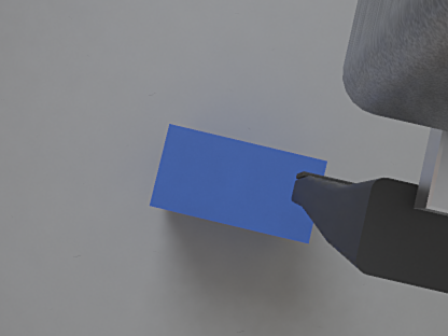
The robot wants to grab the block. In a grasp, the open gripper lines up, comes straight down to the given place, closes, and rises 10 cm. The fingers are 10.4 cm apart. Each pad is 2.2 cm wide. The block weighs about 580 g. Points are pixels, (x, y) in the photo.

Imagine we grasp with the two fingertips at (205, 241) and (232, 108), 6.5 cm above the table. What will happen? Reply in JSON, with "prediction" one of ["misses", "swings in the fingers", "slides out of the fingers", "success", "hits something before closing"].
{"prediction": "success"}
